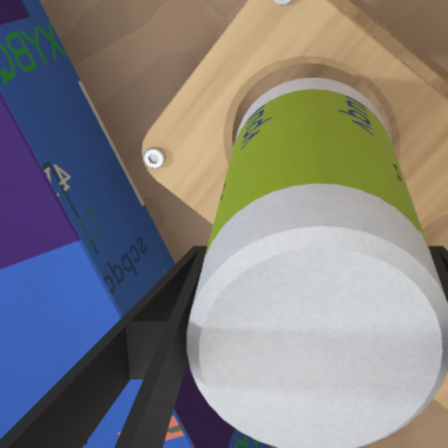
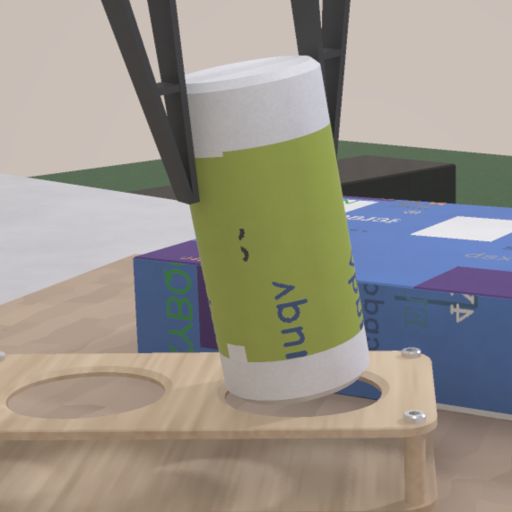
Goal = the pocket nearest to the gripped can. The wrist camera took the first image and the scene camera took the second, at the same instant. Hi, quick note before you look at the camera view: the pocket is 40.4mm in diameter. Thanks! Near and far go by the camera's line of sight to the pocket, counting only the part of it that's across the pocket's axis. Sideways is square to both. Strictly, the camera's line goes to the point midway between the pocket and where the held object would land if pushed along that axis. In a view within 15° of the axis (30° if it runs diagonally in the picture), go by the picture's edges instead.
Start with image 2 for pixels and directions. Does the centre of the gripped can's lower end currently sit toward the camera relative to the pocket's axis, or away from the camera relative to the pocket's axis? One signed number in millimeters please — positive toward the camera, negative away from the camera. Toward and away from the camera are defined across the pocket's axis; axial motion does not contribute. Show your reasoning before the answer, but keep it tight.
Image 2: leading end at (299, 378), pocket at (303, 388)
Image 1: leading end at (312, 149), pocket at (310, 143)
Let g be the gap along the axis, d the offset away from image 2's camera, and s the offset to the right in image 2
s ≈ -1.0 mm
In image 2 it looks 2.8 mm out along the axis: 0.95 g + 0.3 d = 2.8
In image 1 it looks 1.0 mm out along the axis: 0.34 g + 0.92 d - 0.18 s = 1.0
Solving: g = 3.0 mm, d = -0.2 mm
Answer: 0.2
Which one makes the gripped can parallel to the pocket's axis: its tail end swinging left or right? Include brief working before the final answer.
Leading end at (299, 378)
50 mm back along its center line: (264, 189)
If it were straight, that would be at (293, 184)
The difference has a component of 29.4 px left
At about 4.06 px/mm, that's 29.4 / 4.06 = 7.2 mm
Its tail end leans asin(7.2 / 50) = 8° that way, so its leading end points right
Answer: Right
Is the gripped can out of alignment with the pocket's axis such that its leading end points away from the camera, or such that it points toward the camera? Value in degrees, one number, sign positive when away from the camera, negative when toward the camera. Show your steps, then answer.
If it were straight, the gripped can would be seen about 73° from end-on
It's seen about 70° from end-on
Its tail end leans 73 - 70 = 3° toward the camera, so its leading end points away from the camera
Answer: 3
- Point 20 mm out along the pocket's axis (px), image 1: (297, 172)
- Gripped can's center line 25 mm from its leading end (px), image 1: (314, 191)
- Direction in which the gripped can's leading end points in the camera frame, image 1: [-0.02, -0.33, 0.94]
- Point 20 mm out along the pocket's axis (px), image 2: (301, 313)
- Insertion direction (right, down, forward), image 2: [0.02, 0.98, 0.19]
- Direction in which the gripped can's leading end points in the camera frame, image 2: [0.16, 0.95, 0.25]
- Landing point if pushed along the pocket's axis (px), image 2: (299, 389)
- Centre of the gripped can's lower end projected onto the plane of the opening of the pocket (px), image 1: (314, 145)
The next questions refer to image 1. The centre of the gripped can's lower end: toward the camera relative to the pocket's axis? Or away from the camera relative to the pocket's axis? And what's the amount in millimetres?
0.0 mm
